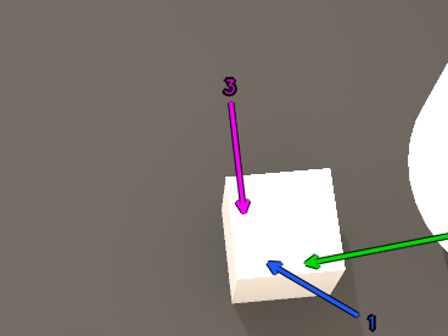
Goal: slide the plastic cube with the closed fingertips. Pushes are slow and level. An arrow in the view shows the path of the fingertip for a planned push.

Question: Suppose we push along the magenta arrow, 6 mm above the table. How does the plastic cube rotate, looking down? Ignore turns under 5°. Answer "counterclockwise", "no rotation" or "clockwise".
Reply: counterclockwise
